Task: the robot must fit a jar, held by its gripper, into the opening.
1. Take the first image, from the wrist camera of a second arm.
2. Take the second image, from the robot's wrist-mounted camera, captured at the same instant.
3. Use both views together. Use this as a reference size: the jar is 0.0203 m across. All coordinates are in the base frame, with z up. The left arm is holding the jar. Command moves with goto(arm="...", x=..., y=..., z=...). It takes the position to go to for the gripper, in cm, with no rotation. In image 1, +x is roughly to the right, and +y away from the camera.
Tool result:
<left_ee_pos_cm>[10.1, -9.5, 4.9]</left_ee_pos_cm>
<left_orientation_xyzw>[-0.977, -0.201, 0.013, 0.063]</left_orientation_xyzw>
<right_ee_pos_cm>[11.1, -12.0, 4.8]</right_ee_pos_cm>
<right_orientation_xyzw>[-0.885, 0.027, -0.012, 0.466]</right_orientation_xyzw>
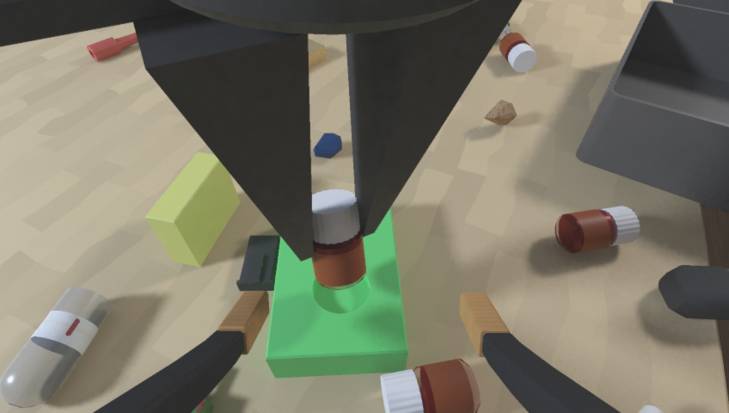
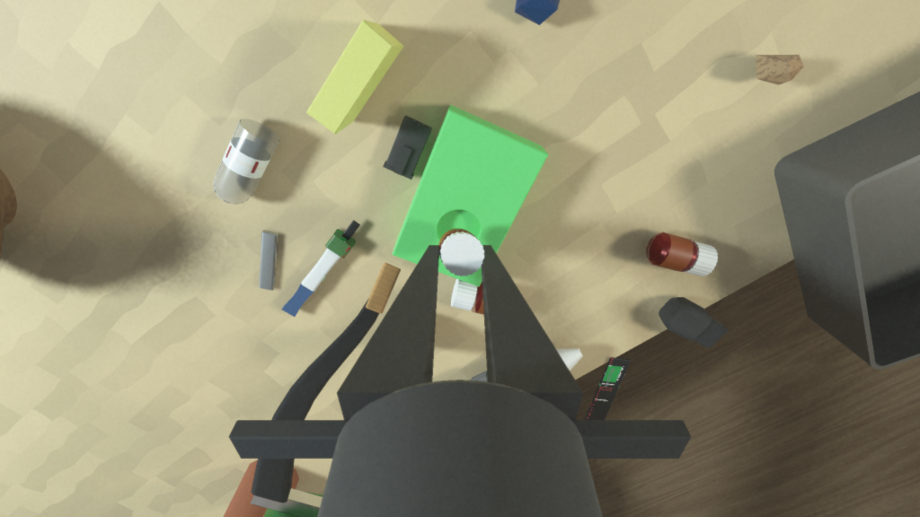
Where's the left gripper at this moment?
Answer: [10.1, -9.5, 4.9]
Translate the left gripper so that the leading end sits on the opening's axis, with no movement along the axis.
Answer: goto(arm="left", x=10.0, y=-9.1, z=4.9)
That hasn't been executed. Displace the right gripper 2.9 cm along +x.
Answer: goto(arm="right", x=14.0, y=-12.0, z=4.8)
